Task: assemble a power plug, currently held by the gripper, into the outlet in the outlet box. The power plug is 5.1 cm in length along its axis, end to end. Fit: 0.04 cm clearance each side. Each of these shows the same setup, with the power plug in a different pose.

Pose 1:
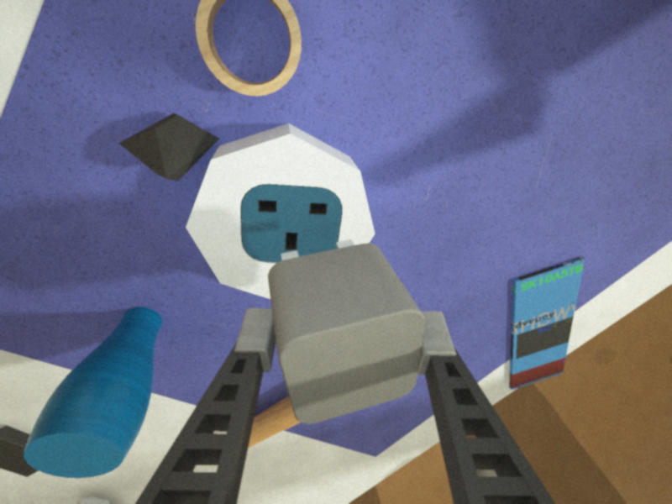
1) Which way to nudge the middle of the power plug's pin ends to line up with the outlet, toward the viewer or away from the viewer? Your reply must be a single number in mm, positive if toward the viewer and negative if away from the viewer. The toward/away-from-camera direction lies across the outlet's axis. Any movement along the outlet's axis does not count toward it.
9.6
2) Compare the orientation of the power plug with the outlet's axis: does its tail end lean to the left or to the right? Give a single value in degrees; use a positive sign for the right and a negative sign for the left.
5
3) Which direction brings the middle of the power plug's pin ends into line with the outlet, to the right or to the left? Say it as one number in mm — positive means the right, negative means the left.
-8.9

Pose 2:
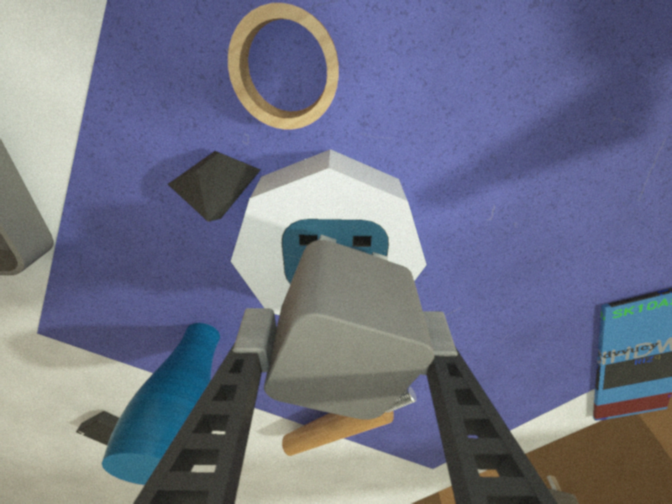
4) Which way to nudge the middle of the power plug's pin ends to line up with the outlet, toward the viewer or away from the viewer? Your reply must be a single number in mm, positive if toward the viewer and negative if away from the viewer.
0.0
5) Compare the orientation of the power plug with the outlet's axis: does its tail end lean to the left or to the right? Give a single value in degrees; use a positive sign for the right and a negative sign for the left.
-1
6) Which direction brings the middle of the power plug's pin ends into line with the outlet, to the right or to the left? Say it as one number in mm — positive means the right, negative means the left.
-3.7

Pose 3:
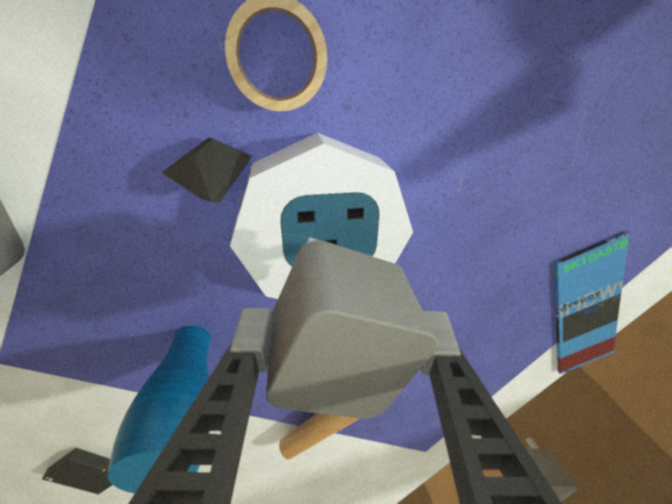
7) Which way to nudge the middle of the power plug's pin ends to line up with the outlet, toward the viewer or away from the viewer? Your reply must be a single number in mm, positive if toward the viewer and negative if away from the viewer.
5.4
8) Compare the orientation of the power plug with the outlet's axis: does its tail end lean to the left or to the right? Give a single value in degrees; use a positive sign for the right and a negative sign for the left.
-3
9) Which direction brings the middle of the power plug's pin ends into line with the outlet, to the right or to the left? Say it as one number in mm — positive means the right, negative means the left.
4.5

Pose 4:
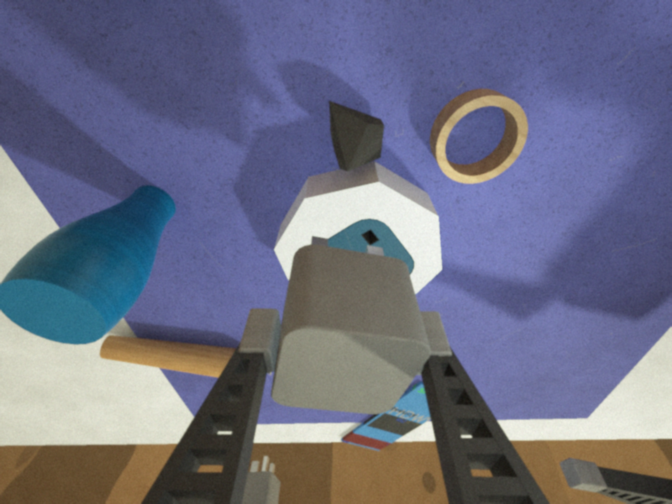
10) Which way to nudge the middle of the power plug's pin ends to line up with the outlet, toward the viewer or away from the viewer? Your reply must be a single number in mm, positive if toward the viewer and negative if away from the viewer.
-17.8
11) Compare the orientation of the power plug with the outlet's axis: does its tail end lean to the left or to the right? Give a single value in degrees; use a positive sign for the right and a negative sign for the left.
1
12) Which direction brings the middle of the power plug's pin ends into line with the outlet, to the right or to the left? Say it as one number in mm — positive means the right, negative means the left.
11.4

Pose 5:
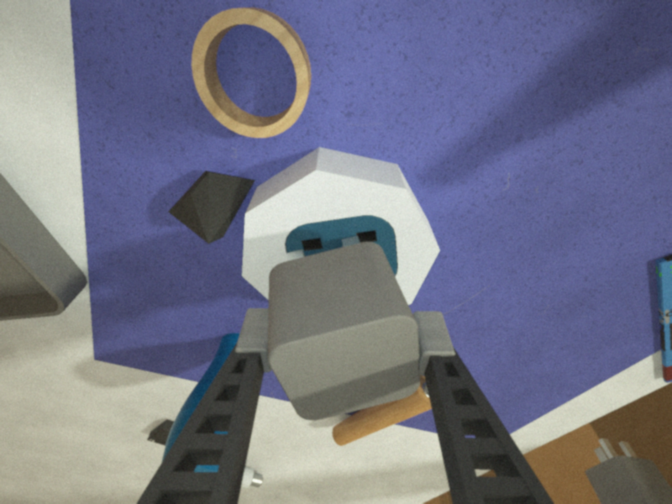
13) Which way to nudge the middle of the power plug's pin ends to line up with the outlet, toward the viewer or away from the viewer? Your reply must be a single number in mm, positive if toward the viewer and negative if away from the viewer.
1.7
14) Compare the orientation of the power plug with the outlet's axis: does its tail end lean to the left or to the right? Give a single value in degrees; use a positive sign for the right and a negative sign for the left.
10
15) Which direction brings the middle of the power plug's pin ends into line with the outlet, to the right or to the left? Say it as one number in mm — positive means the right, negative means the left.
6.2

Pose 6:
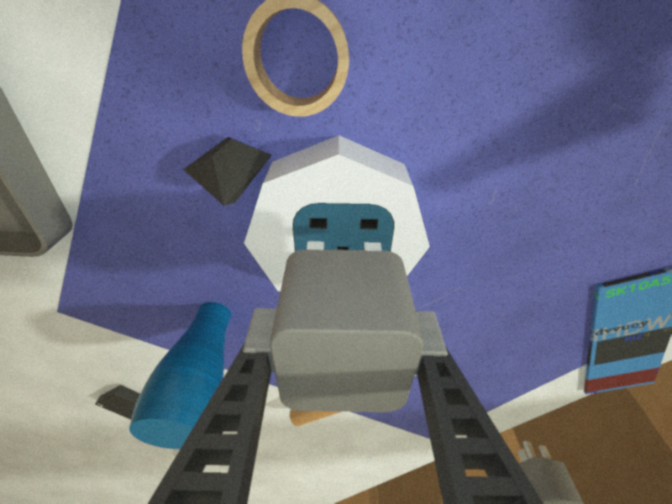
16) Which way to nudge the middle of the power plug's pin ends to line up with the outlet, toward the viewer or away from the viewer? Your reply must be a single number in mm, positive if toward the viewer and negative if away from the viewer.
0.0
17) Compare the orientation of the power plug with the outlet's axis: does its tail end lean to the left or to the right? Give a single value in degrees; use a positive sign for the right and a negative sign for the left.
0
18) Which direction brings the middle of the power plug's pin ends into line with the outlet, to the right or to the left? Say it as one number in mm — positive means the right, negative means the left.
0.0

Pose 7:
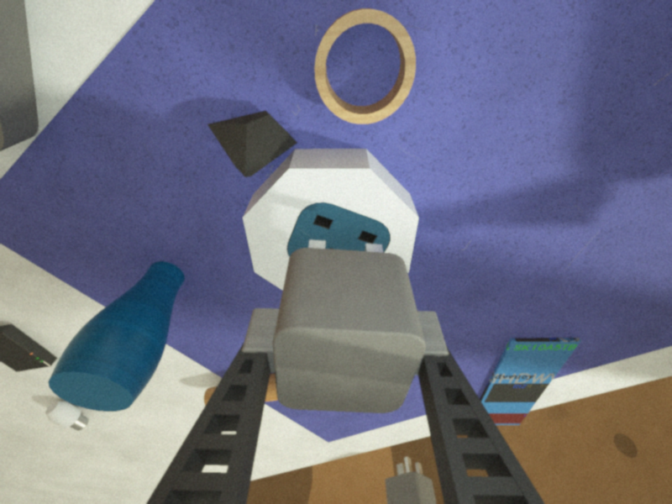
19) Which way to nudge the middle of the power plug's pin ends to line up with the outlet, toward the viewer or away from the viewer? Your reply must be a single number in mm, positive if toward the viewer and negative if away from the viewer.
-5.4
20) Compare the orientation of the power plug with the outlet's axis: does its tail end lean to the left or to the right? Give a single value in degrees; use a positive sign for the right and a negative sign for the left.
0
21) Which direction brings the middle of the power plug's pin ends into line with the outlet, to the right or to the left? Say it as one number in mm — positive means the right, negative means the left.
-2.3

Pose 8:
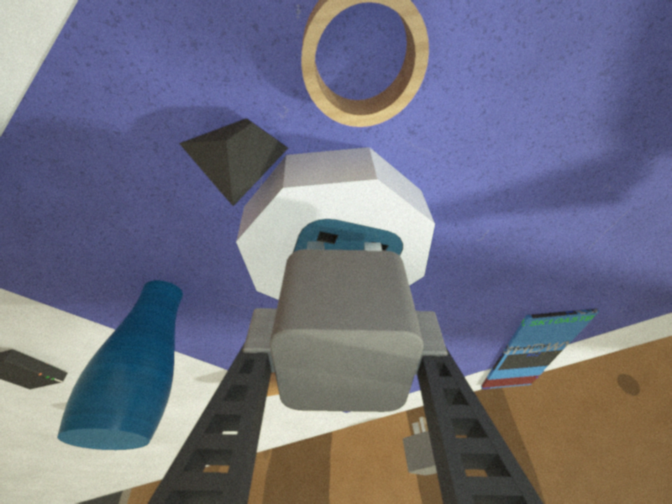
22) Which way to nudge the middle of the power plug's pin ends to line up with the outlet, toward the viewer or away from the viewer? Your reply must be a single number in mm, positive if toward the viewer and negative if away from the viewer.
-1.6
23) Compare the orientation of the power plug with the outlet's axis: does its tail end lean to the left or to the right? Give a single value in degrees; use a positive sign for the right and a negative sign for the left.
-3
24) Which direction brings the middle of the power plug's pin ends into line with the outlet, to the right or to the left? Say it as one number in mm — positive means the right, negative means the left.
1.1
